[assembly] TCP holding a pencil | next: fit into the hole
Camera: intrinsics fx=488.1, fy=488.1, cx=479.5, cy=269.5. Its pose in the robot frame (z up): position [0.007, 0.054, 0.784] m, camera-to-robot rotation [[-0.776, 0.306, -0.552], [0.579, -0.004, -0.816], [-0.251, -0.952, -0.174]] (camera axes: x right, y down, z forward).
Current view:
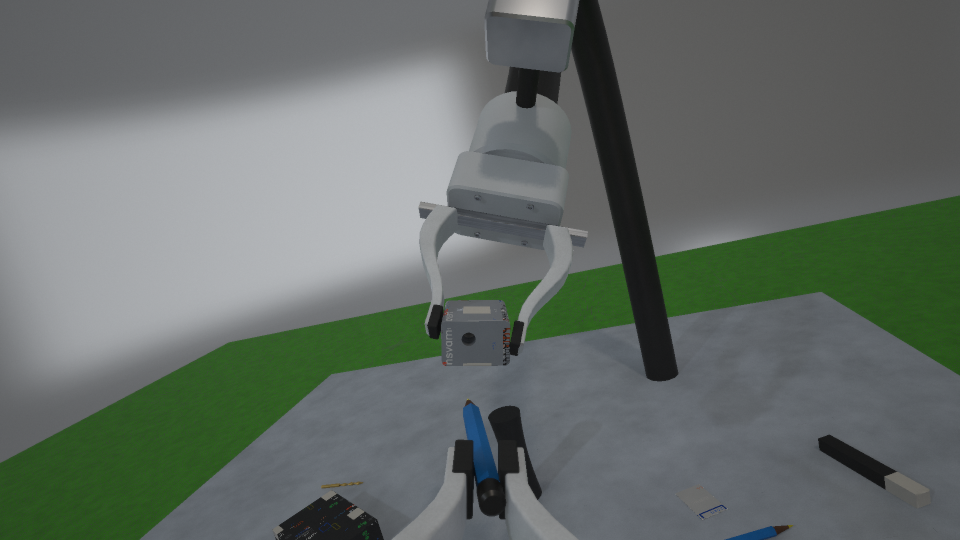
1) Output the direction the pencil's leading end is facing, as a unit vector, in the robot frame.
[-0.49, -0.87, -0.08]
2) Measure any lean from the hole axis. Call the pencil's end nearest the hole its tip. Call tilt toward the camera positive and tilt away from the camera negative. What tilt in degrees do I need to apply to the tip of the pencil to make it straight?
+7.8°
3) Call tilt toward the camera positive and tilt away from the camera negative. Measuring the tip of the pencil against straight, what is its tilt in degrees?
-7.8°
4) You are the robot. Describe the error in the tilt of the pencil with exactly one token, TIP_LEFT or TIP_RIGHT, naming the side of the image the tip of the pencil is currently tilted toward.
TIP_LEFT
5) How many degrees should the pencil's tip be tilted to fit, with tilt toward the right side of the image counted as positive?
4.8°
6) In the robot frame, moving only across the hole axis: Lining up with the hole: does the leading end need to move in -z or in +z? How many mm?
+z, 6.4 mm
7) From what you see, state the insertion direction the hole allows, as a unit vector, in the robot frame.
[-0.59, -0.81, 0.02]
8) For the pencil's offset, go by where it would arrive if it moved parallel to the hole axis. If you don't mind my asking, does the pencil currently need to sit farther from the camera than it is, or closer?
closer
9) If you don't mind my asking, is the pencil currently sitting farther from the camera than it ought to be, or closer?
farther
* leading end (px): (467, 399)
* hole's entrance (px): (468, 339)
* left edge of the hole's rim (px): (461, 339)
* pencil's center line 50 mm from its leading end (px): (479, 447)
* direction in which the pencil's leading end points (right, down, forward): [-0.10, -0.07, 0.99]
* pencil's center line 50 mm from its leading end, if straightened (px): (466, 465)
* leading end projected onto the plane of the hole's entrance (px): (468, 350)
